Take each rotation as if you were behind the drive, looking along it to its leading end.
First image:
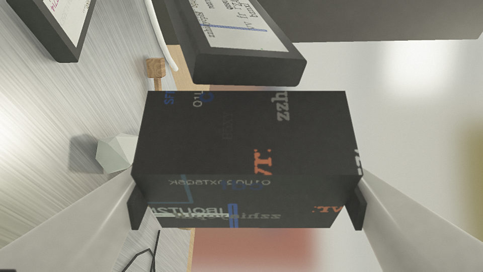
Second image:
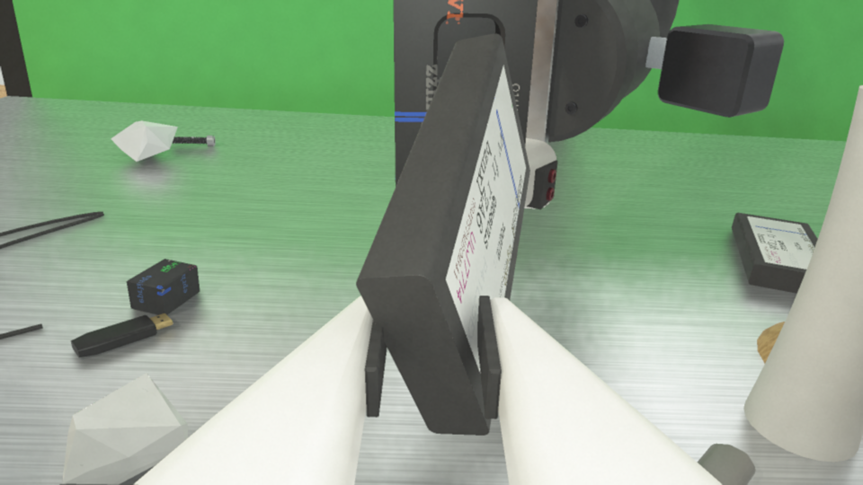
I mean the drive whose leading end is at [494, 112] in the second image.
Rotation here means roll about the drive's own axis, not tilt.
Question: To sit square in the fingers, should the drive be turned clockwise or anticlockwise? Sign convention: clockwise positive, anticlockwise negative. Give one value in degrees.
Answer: +17
